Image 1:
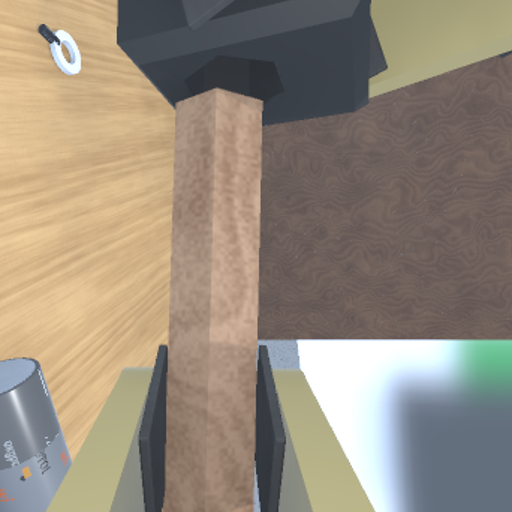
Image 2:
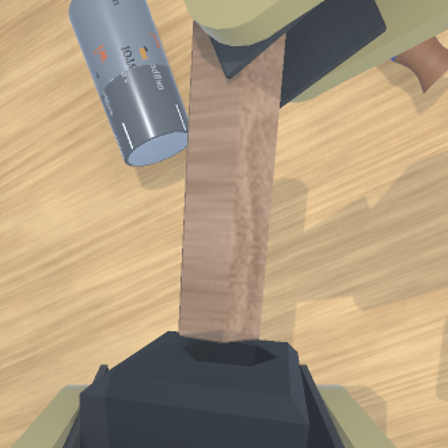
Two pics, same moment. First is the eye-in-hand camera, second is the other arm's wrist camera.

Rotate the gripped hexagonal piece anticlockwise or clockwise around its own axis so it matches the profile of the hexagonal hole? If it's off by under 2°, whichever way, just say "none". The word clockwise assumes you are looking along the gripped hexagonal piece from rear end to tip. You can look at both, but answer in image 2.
Anticlockwise
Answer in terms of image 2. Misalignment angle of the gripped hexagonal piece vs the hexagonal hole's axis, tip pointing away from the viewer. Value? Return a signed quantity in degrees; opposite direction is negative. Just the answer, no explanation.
-1.1
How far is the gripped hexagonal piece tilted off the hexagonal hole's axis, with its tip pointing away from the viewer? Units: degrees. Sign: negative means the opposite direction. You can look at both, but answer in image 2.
-1.1
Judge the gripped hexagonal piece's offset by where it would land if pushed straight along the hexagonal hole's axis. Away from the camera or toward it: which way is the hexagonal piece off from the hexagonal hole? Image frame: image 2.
away
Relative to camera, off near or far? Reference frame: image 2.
Far
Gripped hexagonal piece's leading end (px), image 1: x=220, y=112
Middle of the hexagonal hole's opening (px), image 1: x=235, y=87
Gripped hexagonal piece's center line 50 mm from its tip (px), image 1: x=213, y=398
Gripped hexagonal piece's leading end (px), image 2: x=216, y=333
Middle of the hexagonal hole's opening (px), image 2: x=228, y=351
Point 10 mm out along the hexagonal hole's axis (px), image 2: x=232, y=296
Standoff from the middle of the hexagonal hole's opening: 2.3 mm
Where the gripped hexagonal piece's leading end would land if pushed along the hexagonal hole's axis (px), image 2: x=216, y=345
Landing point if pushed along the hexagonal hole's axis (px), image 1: x=221, y=99
